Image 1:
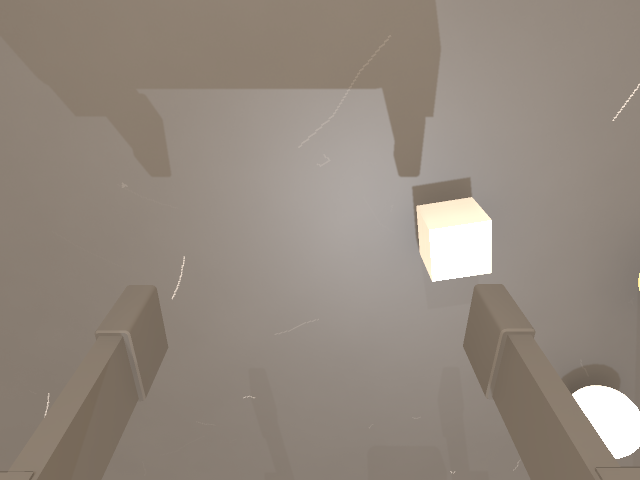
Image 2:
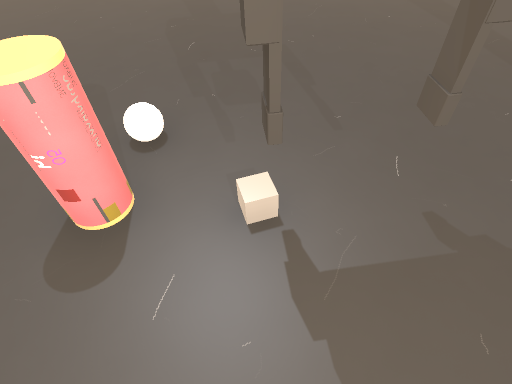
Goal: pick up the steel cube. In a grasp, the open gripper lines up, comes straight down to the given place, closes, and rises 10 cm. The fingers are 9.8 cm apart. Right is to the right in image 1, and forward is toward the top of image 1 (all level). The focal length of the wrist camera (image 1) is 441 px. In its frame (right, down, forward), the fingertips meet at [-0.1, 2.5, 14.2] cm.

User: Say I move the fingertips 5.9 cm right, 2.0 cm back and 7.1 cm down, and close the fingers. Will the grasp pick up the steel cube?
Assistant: Yes.
